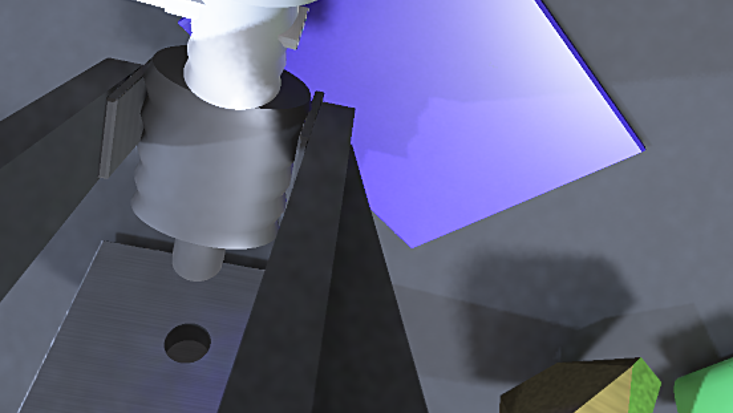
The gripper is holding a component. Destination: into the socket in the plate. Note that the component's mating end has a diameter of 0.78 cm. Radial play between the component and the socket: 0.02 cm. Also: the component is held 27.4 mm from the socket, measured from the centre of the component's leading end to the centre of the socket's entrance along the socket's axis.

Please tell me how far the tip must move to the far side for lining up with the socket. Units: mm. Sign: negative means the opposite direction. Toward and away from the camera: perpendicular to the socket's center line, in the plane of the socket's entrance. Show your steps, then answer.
Tip at [197, 261], socket at [187, 342]
Gap along the axis ≈ 27.4 mm
Pushed straight in, it lands at [191, 356]
Its miss has a component of 13.6 px to the near side
Scale that way ≈ 5.0 px/mm
Offset = 13.6 / 5.0 = 2.7 mm
So: 2.7
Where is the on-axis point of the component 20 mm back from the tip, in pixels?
[213, 176]
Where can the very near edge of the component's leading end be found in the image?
[196, 282]
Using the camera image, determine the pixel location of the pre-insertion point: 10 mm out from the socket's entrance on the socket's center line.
[189, 310]
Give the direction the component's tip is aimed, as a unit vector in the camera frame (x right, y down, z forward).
[-0.30, 0.75, 0.60]
